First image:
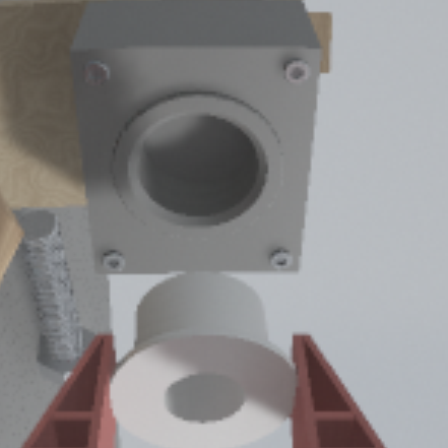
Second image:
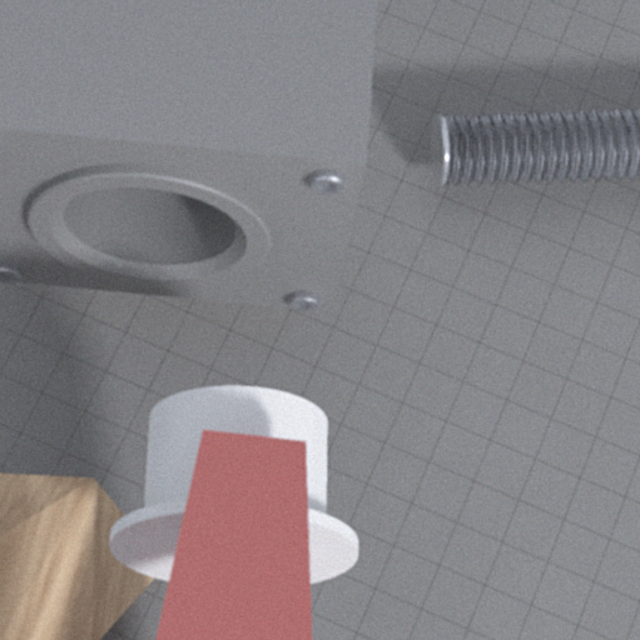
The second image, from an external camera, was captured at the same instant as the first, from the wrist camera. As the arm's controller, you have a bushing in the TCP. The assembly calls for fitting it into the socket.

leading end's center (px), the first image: (200, 318)
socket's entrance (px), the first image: (197, 171)
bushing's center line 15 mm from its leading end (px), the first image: (202, 370)
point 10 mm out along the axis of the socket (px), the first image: (198, 195)
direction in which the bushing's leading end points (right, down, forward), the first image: [-0.04, -0.75, 0.66]
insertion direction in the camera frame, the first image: [-0.01, -0.72, 0.70]
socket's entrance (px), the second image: (148, 236)
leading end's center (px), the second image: (238, 421)
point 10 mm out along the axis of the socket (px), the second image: (142, 288)
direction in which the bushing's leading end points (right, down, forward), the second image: [0.04, -0.91, 0.42]
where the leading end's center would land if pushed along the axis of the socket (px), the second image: (254, 245)
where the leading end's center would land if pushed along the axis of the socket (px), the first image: (199, 231)

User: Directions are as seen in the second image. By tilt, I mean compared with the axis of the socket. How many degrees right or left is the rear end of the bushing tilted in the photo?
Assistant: 3° right.

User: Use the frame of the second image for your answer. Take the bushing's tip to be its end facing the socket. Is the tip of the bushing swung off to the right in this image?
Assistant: No.

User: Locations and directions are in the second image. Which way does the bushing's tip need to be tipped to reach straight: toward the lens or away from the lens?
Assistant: Toward the lens, by 2°.
